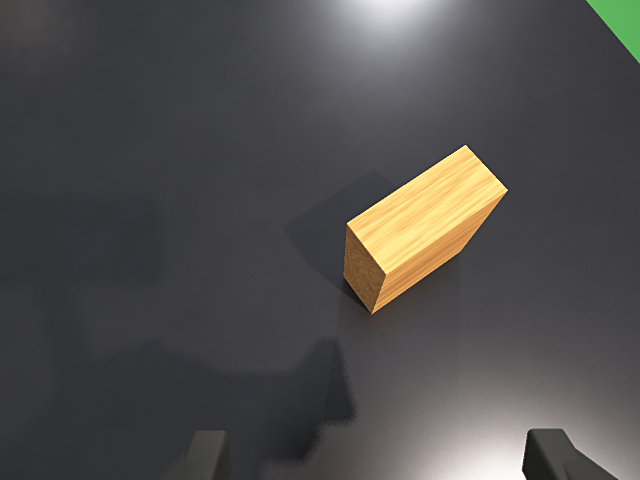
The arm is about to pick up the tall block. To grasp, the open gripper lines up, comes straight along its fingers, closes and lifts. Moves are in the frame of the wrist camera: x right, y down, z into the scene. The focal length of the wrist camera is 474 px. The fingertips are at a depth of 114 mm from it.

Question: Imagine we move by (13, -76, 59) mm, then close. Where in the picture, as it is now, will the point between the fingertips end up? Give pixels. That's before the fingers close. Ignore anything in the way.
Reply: (393, 169)

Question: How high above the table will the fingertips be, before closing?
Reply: 88 mm

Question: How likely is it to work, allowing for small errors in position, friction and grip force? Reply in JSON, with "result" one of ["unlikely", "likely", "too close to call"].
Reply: {"result": "unlikely"}
